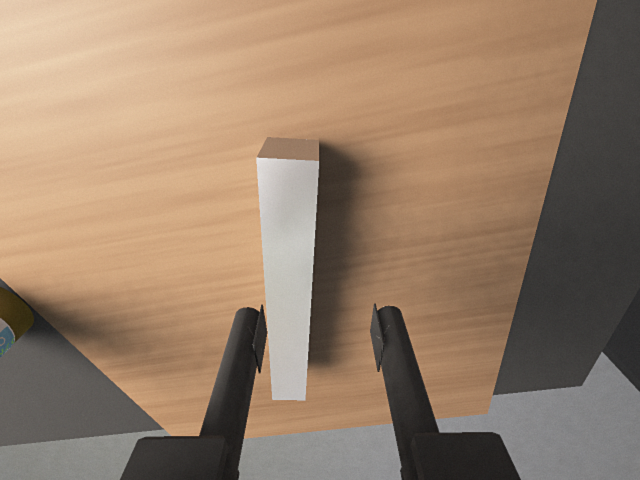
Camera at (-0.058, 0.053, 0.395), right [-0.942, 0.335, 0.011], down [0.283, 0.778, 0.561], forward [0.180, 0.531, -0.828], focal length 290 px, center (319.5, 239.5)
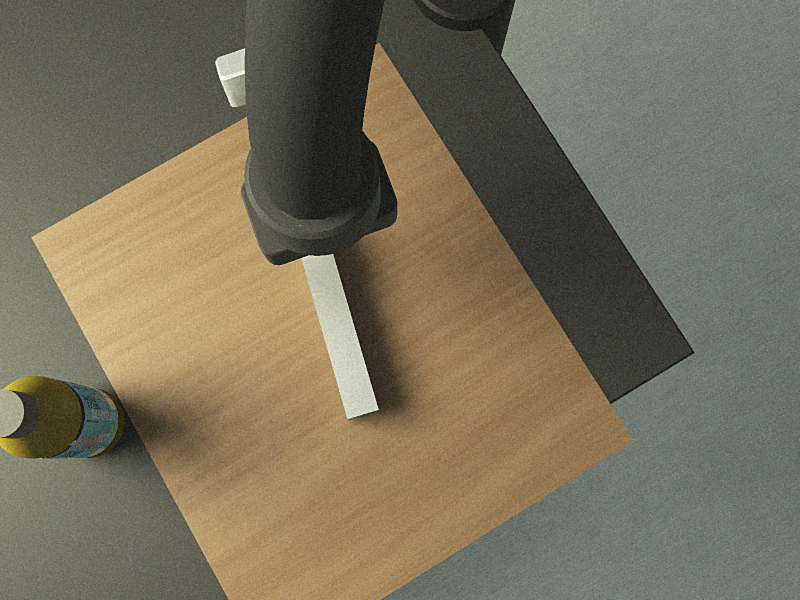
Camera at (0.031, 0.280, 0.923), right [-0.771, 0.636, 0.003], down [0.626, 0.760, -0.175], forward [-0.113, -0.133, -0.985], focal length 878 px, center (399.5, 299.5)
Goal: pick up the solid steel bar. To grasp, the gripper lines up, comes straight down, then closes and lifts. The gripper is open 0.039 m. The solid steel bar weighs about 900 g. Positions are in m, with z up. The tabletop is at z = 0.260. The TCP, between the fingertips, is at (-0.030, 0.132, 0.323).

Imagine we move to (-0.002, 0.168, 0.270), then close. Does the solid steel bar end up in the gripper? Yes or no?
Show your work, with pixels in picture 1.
Open fingertips: (262, 299) and (327, 298)
Their height above the table: 0.010 m
Way in: clear.
The fingers overlap it by 0.019 m from their tips.
Width at the pads: 0.023 m
Once gripped, the pads press on it head-on.
Weight: about 900 g
Center of mass: (290, 297), 0.005 m horizontally from the middle of where it's gripped
The pads can hold that.
Answer: Yes

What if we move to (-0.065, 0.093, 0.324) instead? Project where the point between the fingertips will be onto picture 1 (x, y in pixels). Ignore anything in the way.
(392, 199)

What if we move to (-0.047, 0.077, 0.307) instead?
(310, 147)

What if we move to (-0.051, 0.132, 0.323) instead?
(373, 304)

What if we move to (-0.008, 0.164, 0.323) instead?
(294, 376)
